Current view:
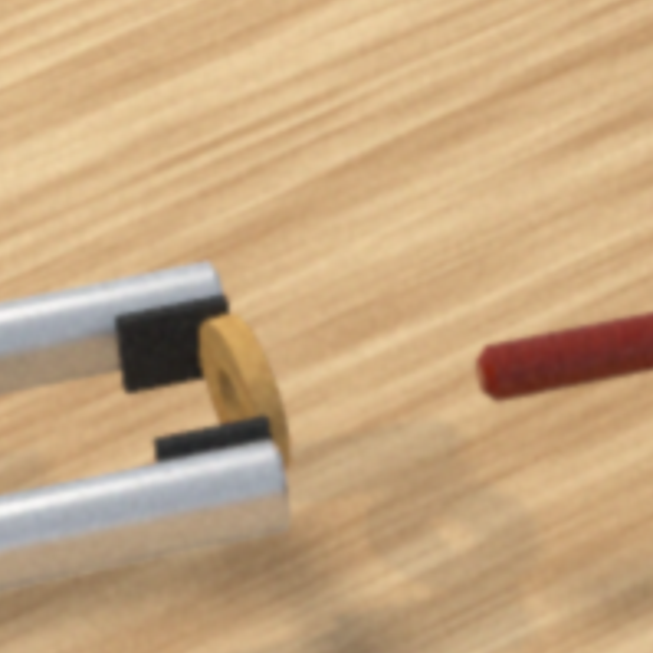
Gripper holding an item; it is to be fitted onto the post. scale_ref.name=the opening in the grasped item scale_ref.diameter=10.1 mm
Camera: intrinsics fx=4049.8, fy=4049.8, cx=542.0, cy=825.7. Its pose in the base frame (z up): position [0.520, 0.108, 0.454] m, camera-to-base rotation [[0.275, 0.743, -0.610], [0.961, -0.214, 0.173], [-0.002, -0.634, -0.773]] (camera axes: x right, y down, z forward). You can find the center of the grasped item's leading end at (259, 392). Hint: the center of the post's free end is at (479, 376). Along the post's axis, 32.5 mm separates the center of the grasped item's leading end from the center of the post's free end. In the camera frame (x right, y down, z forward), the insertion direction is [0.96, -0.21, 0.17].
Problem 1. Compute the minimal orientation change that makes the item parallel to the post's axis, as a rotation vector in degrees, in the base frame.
[0, 0, -9]
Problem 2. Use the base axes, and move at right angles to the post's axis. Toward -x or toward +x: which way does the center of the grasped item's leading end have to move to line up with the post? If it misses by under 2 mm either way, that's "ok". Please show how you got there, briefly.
Move toward the bottom of the picture ≈ 4.0 mm, along [0.71, 0.00, -0.71]
Move further from the camera ≈ -1.8 mm, along [-0.71, 0.00, -0.71]
x: 4.0 × 0.71 + -1.8 × -0.71 = 4.1 mm
Final answer: +x
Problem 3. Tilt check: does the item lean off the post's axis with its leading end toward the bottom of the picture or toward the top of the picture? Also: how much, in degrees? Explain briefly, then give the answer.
Leading end at (259, 392)
10 mm back along its center line: (195, 413)
If it were straight, that would be at (192, 406)
The difference has a component of 7.8 px toward the bottom of the picture
At about 6.89 px/mm, that's 7.8 / 6.89 = 1.1 mm
Its tail end leans asin(1.1 / 10) = 6° that way, so its leading end points toward the top of the picture
Final answer: 6° up
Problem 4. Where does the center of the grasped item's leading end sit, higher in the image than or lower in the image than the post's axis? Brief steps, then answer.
Leading end at (259, 392), post at (479, 376)
Gap along the axis ≈ 32.5 mm
Pushed straight on, it lands at (472, 350)
Its miss has a component of 27.1 px toward the top of the picture
Scale that way ≈ 6.8 px/mm
Offset = 27.1 / 6.8 = 4.0 mm
Final answer: Higher
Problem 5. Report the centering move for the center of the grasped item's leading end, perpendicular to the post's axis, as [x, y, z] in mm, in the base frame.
[4.1, 0.0, -1.5]
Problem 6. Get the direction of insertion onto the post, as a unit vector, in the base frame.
[0.00, 1.00, 0.00]
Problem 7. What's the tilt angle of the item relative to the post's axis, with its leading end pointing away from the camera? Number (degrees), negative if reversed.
7
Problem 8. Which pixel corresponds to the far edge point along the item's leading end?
(240, 398)
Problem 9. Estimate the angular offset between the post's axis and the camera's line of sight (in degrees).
80
